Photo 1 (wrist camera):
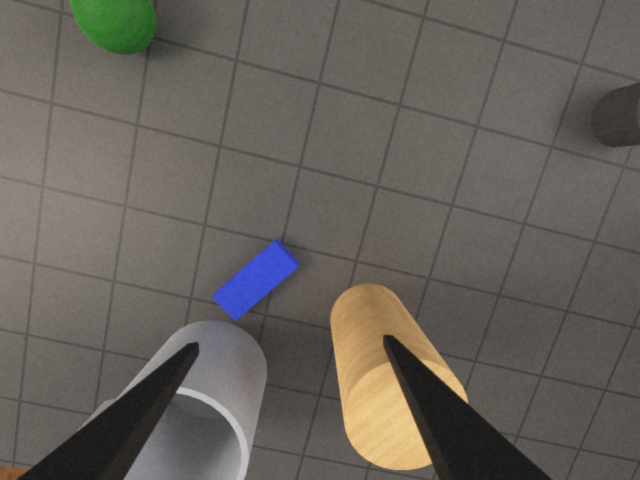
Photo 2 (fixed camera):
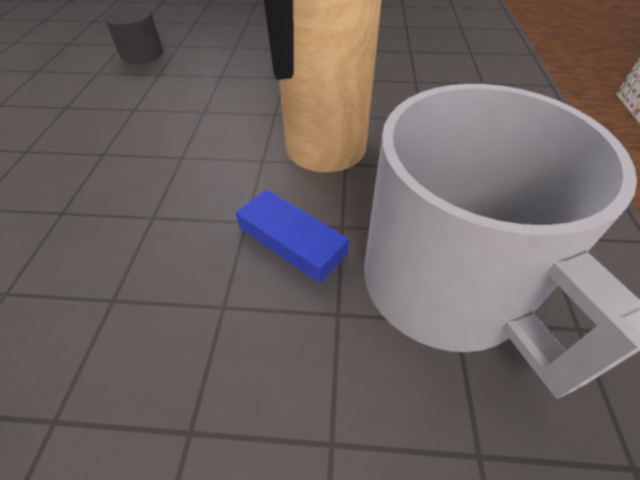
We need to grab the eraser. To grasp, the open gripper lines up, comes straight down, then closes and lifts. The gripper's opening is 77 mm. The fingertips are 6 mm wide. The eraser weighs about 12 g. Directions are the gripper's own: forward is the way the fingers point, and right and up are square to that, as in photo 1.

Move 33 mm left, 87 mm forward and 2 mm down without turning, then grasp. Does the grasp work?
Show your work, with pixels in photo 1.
Open fingertips: (191, 287) and (307, 283)
Their height above the table: 8 mm
Way in: clear.
The fingers overlap it by 5 mm from their tips.
Width at the pads: 41 mm
Once gripped, the pads press on it about 20° from head-on.
Weight: about 12 g
Center of mass: (256, 279), 6 mm horizontally from the middle of where it's gripped
The pads can hold that.
Answer: Yes.
